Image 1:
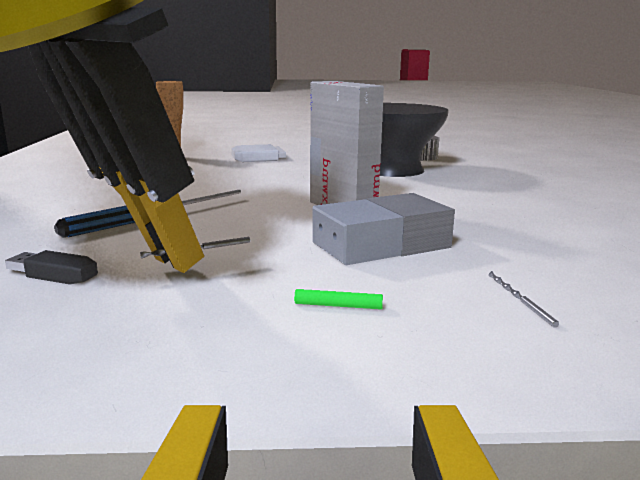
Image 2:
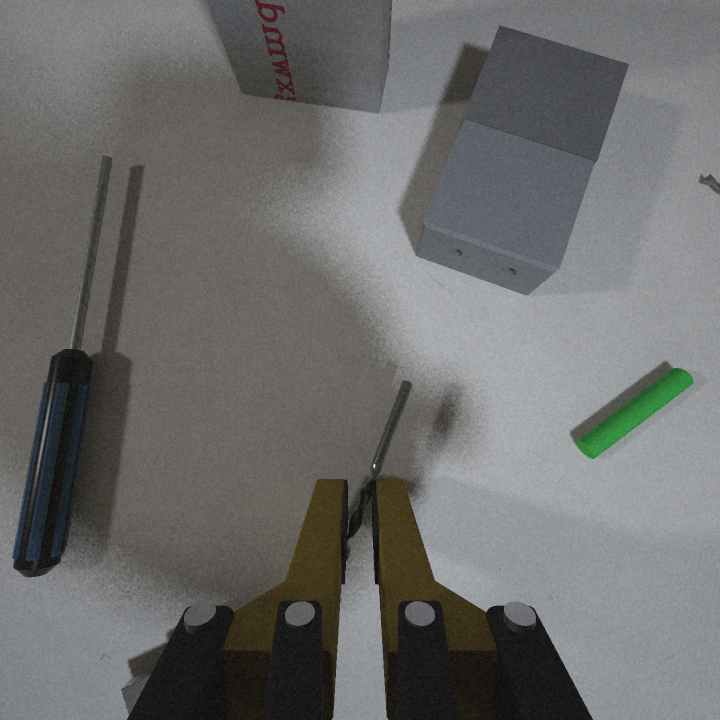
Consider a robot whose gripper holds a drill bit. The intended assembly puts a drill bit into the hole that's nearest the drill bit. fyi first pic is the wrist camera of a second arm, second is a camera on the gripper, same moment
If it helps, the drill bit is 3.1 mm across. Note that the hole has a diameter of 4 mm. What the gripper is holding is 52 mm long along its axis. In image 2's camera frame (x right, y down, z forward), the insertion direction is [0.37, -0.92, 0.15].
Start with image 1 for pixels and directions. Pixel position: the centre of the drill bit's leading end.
[249, 239]
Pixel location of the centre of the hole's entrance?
[320, 227]
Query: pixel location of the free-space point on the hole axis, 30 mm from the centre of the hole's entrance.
[266, 234]
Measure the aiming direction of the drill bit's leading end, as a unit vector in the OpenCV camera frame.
[0.90, -0.14, 0.42]
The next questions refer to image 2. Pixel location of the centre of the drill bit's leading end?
[408, 381]
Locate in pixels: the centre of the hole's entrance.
[455, 252]
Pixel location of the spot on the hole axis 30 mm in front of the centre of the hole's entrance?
[418, 349]
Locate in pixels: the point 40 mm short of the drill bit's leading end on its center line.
[353, 526]
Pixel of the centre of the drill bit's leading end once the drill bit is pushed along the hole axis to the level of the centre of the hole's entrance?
[456, 254]
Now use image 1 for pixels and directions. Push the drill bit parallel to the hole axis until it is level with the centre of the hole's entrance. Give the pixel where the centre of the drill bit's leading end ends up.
[321, 229]
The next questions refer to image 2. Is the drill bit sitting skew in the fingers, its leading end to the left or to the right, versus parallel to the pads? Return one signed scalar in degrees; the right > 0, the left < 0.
+21
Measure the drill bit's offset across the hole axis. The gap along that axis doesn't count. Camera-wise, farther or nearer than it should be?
Farther
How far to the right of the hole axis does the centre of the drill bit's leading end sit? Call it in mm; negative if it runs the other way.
+0.4
